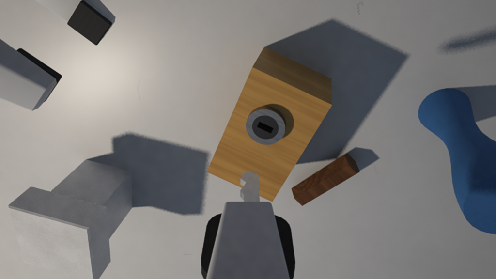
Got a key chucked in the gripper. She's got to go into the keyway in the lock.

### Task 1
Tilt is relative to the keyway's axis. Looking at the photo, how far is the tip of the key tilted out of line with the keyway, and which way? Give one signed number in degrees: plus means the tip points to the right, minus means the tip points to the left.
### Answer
-10°
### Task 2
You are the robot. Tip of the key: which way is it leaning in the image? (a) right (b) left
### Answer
b
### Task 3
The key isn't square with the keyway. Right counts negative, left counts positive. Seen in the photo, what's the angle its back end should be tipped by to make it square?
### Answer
10°
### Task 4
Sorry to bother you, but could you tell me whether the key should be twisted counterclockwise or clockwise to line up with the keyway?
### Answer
Clockwise
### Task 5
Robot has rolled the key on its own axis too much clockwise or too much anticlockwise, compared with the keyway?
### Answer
anticlockwise
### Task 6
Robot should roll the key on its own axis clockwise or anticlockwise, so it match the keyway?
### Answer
clockwise
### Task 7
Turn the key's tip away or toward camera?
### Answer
toward
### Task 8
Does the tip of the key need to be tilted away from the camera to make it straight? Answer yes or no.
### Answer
no
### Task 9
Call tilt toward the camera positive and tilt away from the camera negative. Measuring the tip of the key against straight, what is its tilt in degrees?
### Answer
-4°
